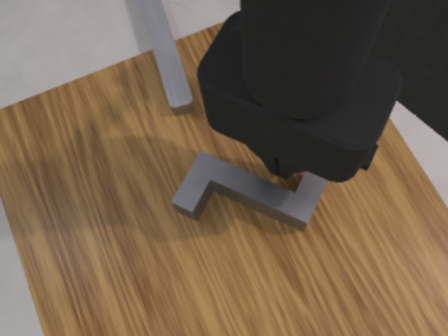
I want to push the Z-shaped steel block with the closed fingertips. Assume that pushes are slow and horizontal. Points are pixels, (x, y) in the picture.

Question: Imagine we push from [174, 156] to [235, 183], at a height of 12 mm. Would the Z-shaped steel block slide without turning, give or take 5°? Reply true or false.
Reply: true
